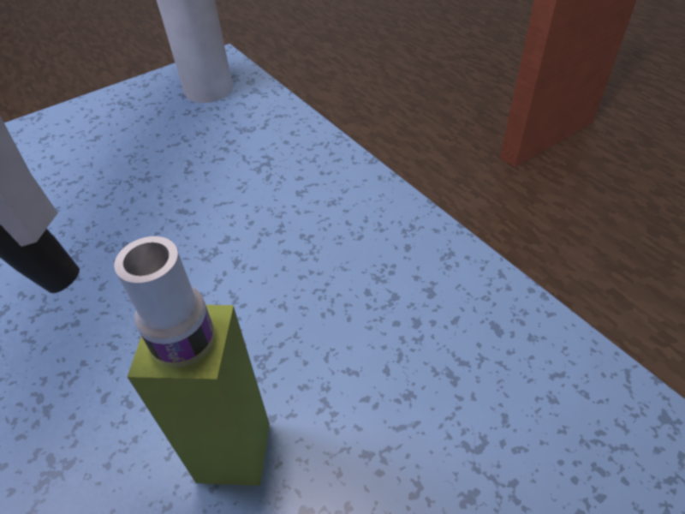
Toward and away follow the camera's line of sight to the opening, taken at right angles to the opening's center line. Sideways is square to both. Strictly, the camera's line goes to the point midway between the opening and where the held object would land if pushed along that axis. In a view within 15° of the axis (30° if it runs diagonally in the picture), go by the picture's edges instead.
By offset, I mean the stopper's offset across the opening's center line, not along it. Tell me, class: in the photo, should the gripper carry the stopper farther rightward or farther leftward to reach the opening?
It should carry it farther rightward.

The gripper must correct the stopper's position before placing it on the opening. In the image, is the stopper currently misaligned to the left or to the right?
To the left

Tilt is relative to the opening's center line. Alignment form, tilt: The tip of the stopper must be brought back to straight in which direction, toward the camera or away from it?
The tip must be brought back 12.8° away from the camera.

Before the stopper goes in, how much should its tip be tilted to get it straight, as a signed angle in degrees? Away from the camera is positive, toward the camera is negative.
+12.8°

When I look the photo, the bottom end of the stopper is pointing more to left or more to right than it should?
right
